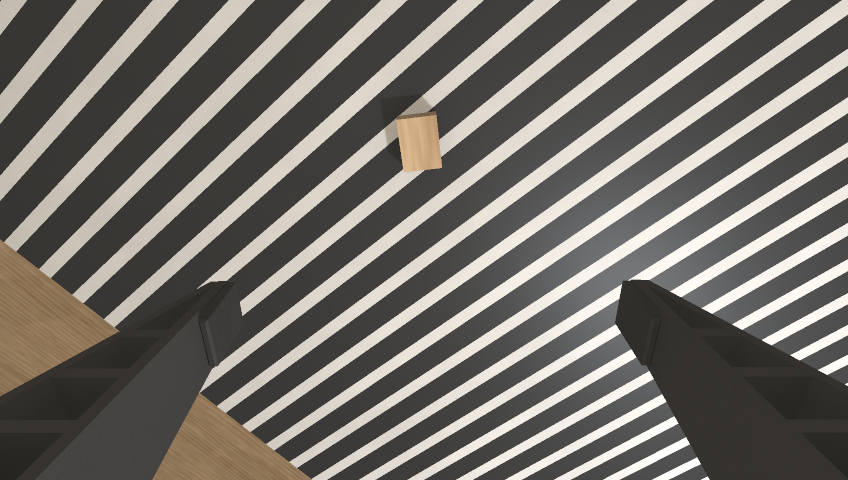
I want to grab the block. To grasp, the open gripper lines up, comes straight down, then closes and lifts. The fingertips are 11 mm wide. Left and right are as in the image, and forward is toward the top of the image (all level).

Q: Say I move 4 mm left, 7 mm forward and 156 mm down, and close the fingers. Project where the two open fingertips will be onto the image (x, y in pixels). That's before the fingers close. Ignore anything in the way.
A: [337, 131] and [502, 130]

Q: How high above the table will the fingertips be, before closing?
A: 3 mm

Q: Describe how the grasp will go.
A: It's held firmly, and lifts cleanly.
